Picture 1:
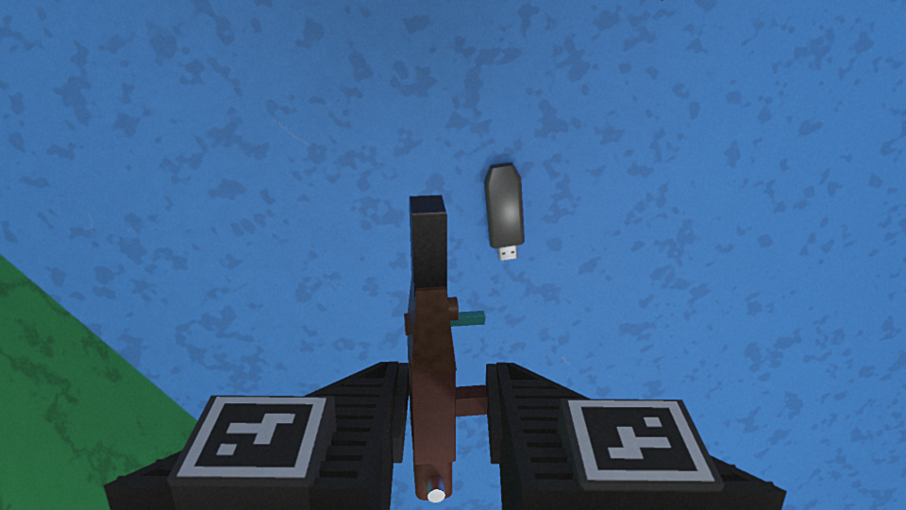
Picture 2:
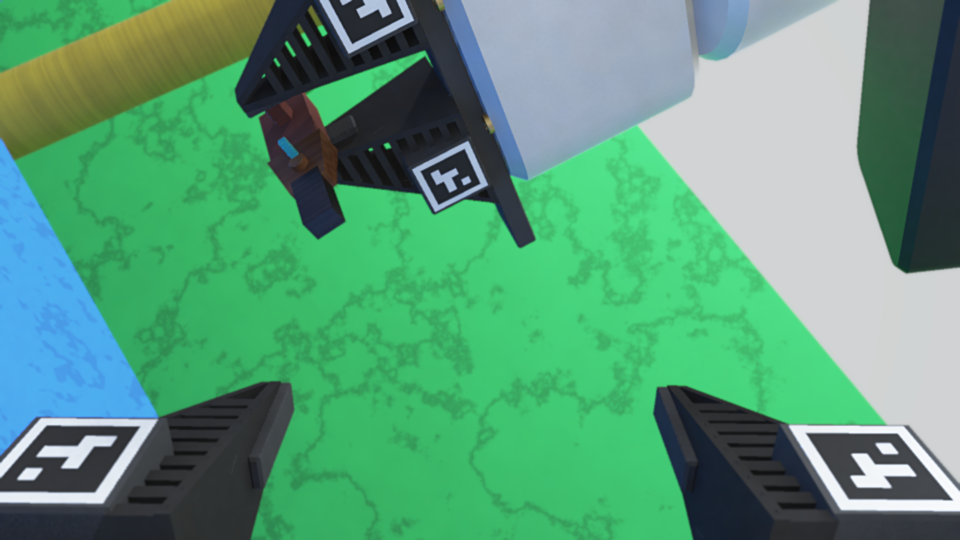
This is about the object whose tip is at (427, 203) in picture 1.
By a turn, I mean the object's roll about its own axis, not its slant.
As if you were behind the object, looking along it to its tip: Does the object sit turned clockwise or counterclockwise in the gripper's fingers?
clockwise
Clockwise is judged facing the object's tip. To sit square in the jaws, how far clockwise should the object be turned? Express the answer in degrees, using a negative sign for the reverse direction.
+6
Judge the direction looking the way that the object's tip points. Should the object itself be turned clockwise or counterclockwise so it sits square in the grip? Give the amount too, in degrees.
6° counterclockwise
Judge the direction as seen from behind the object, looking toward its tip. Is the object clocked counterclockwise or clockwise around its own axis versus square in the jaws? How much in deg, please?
6° clockwise
